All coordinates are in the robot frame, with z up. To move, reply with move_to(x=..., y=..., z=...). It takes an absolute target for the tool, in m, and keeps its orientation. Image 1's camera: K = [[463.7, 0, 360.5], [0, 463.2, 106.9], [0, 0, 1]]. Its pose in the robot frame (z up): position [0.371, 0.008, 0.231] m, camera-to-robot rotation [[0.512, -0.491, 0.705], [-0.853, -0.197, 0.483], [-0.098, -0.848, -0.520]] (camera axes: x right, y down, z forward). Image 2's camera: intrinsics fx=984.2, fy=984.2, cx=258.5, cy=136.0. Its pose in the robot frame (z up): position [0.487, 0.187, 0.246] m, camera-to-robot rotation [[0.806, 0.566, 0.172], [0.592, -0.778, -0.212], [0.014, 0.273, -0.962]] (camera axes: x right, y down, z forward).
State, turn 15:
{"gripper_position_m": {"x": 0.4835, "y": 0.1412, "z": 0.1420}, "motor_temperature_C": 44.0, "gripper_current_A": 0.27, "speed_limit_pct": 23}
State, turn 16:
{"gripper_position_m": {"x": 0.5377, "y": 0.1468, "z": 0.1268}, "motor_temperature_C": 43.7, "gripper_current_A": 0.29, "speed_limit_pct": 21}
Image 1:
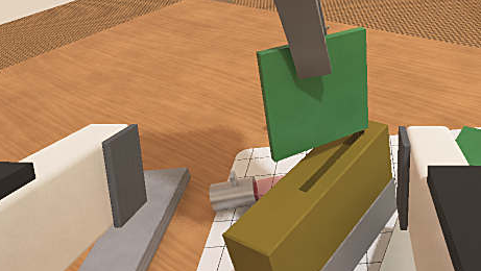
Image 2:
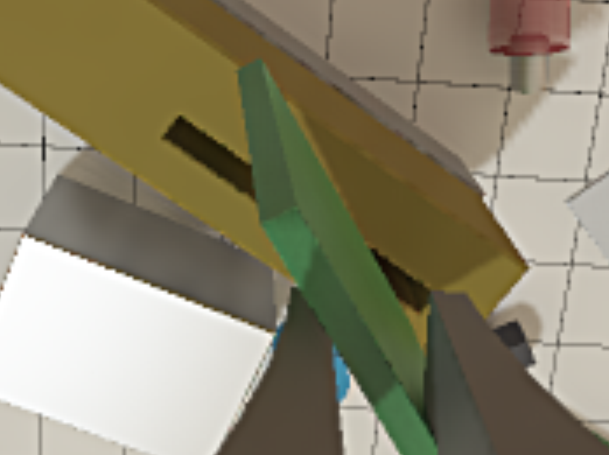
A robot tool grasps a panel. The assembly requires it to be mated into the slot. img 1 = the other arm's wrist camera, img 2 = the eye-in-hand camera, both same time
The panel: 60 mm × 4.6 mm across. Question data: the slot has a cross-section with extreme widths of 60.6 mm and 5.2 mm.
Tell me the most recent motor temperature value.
43.7 C
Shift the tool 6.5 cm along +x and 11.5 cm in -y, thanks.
move_to(x=0.6027, y=0.0318, z=0.1268)
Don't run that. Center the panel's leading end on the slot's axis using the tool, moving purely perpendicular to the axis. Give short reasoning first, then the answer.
Now at {"x": 0.5377, "y": 0.1468, "z": 0.1268}
Move by {"x": 0.0000, "y": -0.0069, "z": 0.0000}
x: 0.5377 + 0.0000 = 0.5377
y: 0.1468 - 0.0069 = 0.1399
z: 0.1268 + 0.0000 = 0.1268
Answer: move_to(x=0.5377, y=0.1399, z=0.1268)
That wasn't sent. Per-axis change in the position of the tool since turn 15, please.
{"x": 0.0542, "y": 0.0056, "z": -0.0152}
